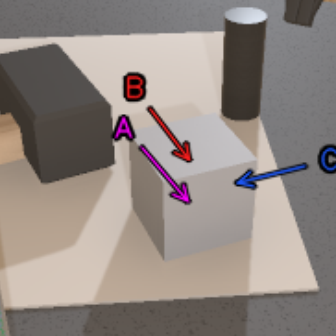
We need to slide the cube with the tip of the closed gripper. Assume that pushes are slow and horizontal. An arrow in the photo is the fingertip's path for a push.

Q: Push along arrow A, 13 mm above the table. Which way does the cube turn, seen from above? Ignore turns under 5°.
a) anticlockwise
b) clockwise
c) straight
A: c
